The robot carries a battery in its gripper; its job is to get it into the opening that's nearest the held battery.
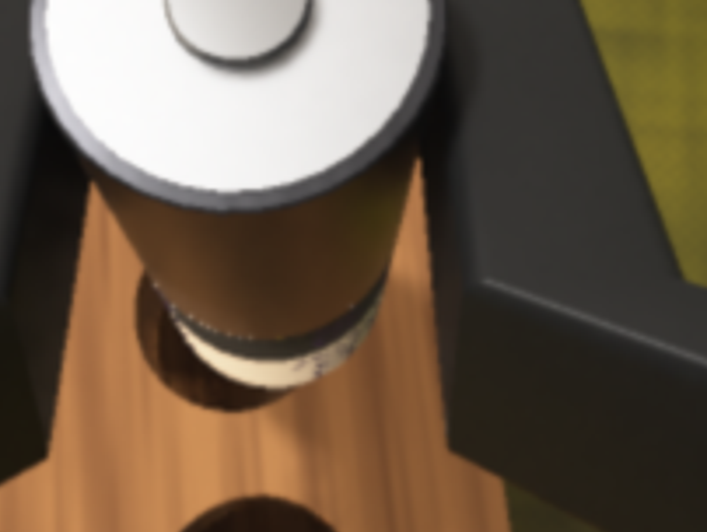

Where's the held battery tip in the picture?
(277, 274)

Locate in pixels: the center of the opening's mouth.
(234, 306)

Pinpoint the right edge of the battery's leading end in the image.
(384, 274)

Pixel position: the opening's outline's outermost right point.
(334, 306)

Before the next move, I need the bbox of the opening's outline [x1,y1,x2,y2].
[134, 207, 334, 412]

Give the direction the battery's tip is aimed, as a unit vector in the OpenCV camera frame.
[-0.02, 0.42, 0.91]

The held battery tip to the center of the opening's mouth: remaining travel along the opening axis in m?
Unclear from nearly end-on: about 0.007 to 0.023 m. A look from the side would settle it.

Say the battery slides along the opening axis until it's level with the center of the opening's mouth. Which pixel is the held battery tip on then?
(281, 306)
